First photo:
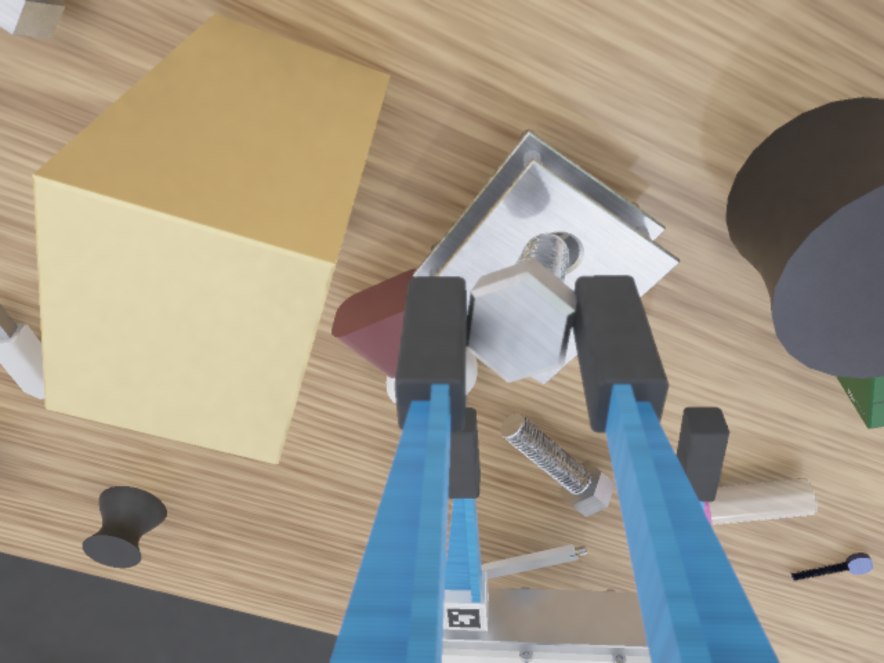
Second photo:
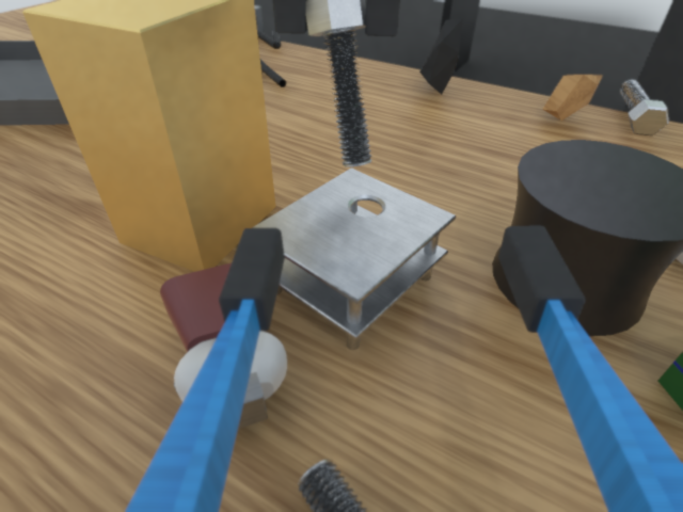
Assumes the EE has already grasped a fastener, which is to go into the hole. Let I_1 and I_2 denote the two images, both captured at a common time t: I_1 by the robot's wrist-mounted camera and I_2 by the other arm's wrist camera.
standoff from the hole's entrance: 13.5 mm
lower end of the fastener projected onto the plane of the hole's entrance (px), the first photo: [542, 228]
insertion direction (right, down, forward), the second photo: [0.00, 0.74, 0.67]
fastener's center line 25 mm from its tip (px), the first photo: [535, 281]
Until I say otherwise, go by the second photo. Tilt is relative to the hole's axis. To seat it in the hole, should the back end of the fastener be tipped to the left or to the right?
right
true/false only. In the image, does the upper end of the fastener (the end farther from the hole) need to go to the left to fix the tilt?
false
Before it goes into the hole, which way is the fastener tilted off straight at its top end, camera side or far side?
Far side
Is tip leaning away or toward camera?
toward
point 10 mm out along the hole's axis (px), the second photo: [368, 183]
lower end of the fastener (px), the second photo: [357, 163]
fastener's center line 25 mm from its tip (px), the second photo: [347, 95]
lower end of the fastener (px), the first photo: [546, 255]
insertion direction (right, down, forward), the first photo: [0.04, -0.63, 0.78]
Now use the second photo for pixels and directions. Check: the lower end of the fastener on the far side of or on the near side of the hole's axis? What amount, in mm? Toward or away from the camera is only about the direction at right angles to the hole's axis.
8.6 mm to the far side
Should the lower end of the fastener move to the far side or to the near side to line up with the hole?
near side
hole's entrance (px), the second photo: [366, 205]
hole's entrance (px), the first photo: [557, 254]
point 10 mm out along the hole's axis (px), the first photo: [560, 274]
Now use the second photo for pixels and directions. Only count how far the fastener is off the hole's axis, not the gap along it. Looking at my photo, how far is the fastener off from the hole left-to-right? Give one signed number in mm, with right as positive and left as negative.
-4.4 mm
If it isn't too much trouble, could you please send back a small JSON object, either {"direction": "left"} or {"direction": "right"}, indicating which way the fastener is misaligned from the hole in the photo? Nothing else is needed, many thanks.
{"direction": "left"}
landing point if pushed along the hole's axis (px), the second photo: [356, 192]
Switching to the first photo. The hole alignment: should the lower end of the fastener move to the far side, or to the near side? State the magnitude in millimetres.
9.2 mm to the far side
